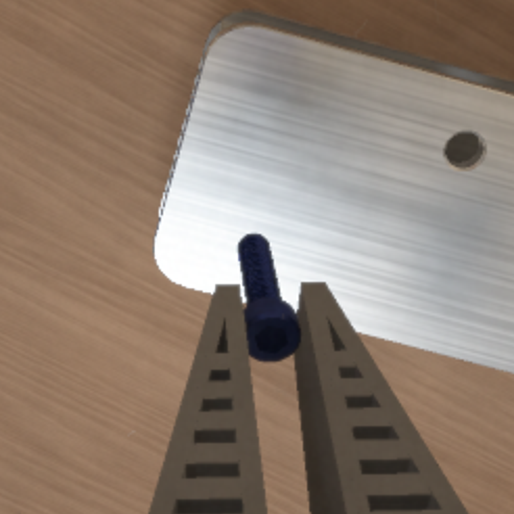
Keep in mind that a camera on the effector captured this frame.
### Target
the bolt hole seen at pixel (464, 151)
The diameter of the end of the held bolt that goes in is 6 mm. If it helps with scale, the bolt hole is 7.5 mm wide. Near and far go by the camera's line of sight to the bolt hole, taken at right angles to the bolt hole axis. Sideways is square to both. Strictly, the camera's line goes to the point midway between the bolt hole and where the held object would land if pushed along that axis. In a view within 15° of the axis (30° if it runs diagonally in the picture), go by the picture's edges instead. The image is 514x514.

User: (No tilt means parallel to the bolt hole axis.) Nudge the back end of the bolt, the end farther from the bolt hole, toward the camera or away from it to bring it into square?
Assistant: Toward the camera
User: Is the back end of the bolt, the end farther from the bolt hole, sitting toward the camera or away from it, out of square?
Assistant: Away from it
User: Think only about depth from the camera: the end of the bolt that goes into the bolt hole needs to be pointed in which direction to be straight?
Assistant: Away from the camera
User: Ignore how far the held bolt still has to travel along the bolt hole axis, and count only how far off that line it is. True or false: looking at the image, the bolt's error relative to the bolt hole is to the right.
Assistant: False
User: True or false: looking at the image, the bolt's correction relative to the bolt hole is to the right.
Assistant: True
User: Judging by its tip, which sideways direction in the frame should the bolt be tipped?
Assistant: Right
